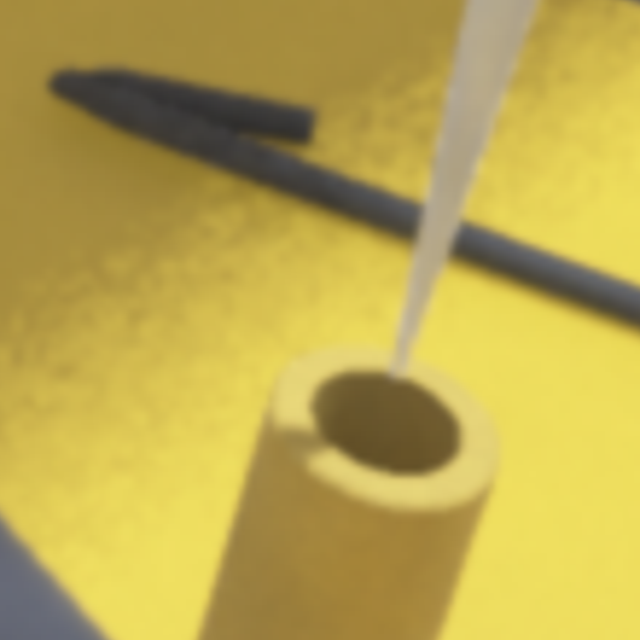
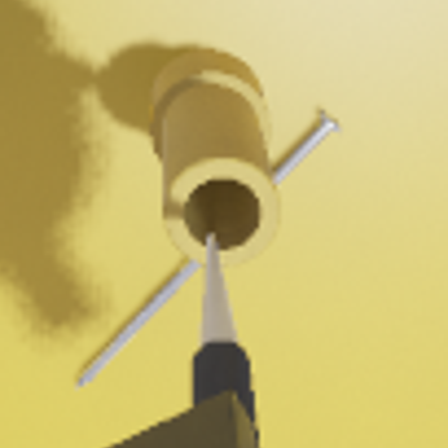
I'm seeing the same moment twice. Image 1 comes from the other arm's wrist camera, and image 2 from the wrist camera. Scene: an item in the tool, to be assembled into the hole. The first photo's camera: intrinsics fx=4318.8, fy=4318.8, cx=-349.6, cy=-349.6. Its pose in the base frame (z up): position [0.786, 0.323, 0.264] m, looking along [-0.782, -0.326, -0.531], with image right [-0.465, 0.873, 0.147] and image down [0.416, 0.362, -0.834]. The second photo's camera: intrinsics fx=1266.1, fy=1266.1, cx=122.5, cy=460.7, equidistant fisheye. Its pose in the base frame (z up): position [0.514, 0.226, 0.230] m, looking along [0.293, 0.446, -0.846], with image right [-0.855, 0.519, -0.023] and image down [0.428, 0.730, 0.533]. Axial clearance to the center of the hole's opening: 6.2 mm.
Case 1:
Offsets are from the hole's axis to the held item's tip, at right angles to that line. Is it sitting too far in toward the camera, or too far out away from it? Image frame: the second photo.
Too far out away from it
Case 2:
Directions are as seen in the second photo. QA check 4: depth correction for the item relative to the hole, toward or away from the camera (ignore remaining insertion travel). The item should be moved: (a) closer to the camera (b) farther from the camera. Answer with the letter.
a
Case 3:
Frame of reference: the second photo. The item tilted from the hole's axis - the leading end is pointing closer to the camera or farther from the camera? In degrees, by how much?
1.4° farther
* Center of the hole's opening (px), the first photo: (386,422)
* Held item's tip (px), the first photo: (396,374)
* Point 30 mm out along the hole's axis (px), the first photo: (489,100)
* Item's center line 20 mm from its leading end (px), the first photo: (458,155)
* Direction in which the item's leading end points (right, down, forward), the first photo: [-0.12, 0.84, 0.52]
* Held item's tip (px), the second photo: (211,236)
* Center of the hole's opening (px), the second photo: (222,214)
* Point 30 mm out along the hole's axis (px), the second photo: (233,301)
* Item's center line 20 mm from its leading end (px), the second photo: (215,293)
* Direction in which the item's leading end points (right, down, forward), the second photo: [0.04, -0.51, 0.86]
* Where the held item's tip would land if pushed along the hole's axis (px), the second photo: (209,220)
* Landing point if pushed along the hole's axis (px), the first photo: (376,438)
